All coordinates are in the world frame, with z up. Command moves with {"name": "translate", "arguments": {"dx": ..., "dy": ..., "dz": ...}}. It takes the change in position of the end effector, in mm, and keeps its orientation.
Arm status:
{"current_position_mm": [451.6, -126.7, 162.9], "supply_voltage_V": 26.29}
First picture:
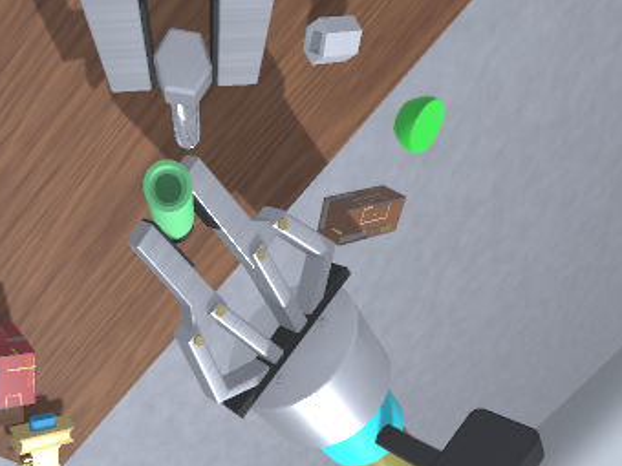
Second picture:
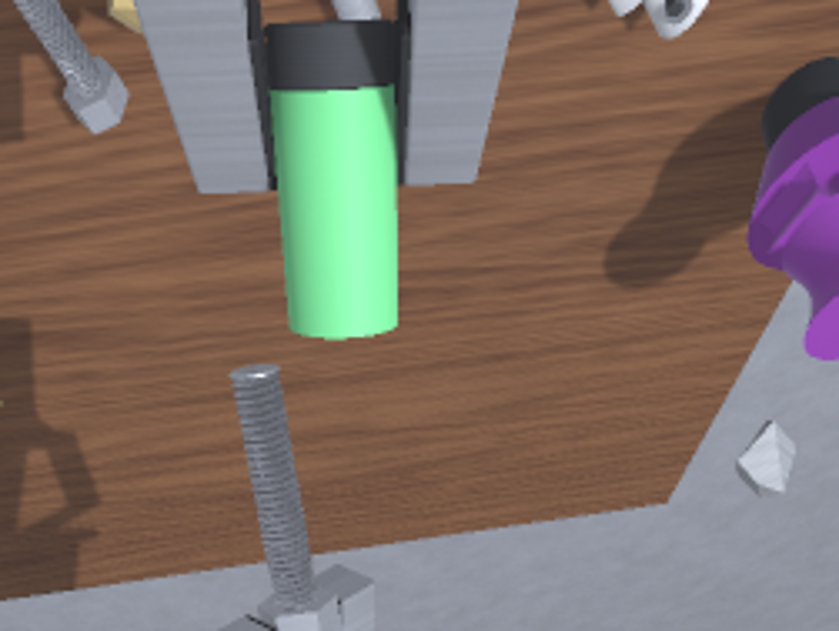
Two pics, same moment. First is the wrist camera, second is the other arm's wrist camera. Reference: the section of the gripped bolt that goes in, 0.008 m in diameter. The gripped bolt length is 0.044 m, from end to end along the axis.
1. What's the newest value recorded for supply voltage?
26.29 V

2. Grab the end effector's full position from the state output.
[451.6, -126.7, 162.9]
